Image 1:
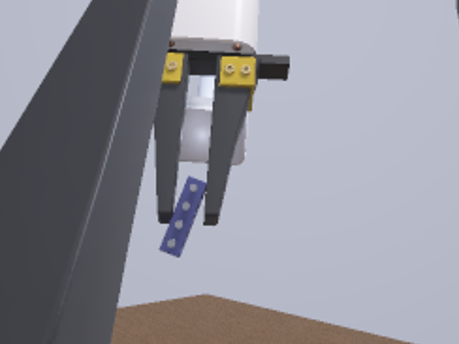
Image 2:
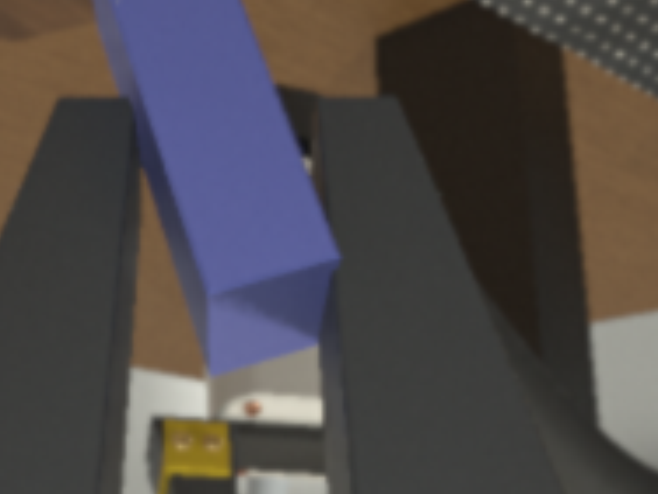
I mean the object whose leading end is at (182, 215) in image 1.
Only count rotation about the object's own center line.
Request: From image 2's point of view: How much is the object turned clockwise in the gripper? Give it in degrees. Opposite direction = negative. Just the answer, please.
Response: -17.7
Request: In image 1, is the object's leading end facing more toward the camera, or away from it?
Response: Toward
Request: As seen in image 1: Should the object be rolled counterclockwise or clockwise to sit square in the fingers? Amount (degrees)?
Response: Counterclockwise, 17.7 degrees
